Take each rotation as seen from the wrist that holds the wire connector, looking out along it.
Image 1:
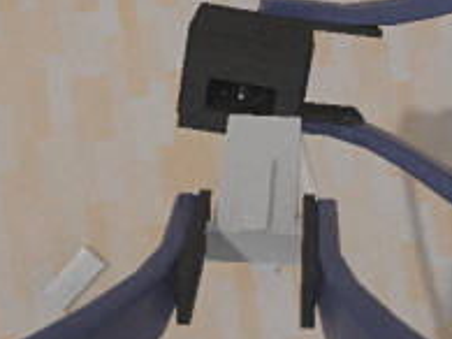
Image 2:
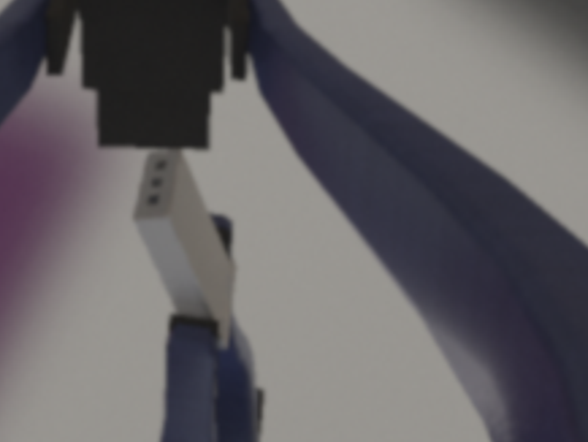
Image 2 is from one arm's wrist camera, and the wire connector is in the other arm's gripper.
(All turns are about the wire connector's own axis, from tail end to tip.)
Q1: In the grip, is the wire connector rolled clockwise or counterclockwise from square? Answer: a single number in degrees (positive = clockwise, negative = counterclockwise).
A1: 0
